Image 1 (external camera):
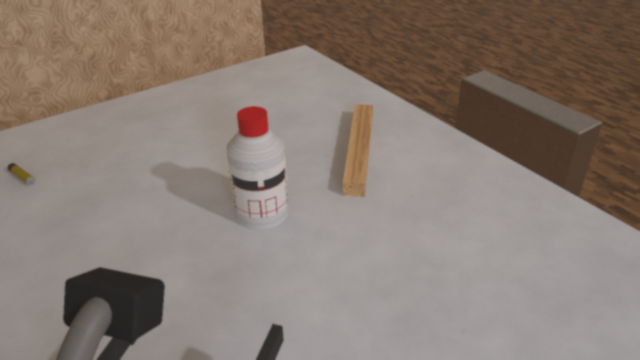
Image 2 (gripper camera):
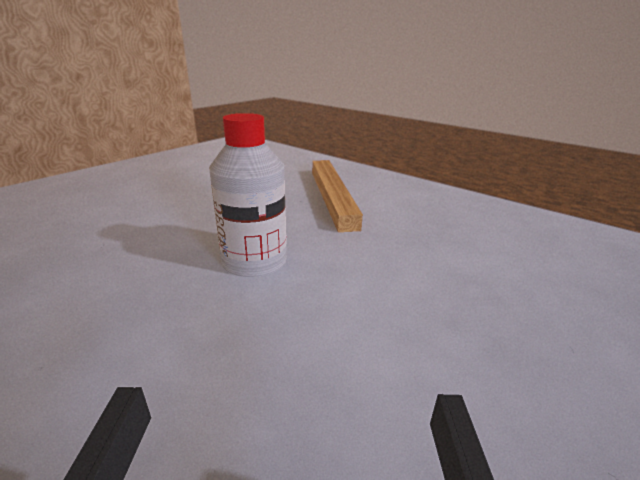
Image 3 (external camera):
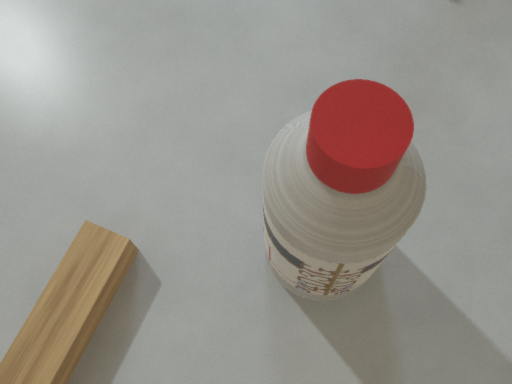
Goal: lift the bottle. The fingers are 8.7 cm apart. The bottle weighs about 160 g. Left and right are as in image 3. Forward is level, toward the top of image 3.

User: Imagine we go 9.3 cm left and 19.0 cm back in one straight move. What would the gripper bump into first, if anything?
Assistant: The bottle
